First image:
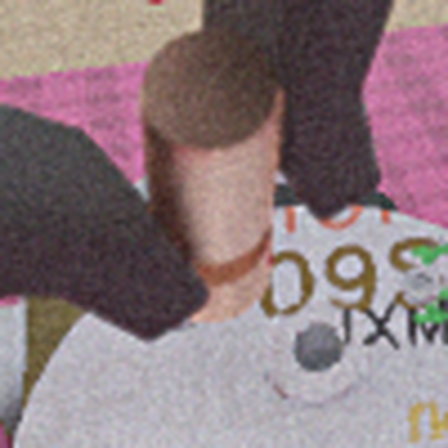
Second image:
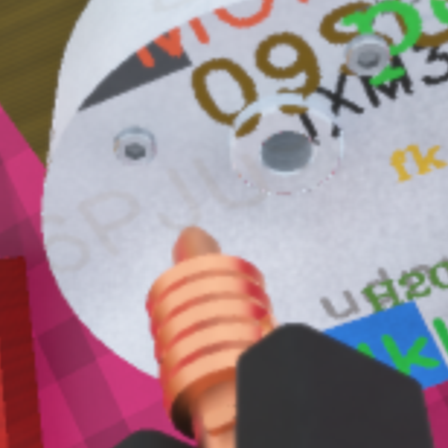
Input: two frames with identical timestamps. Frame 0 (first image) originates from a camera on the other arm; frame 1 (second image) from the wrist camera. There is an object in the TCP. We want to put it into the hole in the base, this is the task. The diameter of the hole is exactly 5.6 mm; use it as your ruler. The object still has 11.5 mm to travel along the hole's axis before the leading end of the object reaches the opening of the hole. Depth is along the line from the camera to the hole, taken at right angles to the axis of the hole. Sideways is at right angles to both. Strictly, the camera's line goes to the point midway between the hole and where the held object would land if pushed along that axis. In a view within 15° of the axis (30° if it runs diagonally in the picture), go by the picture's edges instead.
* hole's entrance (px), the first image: (317, 347)
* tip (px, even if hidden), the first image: (212, 290)
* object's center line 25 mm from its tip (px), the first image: (211, 219)
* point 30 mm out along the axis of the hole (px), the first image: (295, 245)
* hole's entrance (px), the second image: (287, 153)
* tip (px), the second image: (191, 235)
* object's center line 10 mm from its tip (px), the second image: (210, 313)
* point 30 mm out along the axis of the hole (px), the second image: (321, 376)
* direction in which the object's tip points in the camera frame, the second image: [-0.14, -0.58, 0.80]
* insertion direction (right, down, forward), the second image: [0.01, -0.55, 0.84]
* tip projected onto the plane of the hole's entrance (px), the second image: (189, 162)
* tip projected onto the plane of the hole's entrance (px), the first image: (225, 327)

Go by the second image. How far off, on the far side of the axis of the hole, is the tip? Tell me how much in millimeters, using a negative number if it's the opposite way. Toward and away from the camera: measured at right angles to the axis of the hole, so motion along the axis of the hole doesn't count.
0

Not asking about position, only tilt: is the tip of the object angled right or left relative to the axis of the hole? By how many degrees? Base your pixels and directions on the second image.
left, 8 degrees

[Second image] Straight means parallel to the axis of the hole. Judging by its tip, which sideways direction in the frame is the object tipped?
Left

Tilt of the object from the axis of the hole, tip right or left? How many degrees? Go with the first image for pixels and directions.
left, 5 degrees
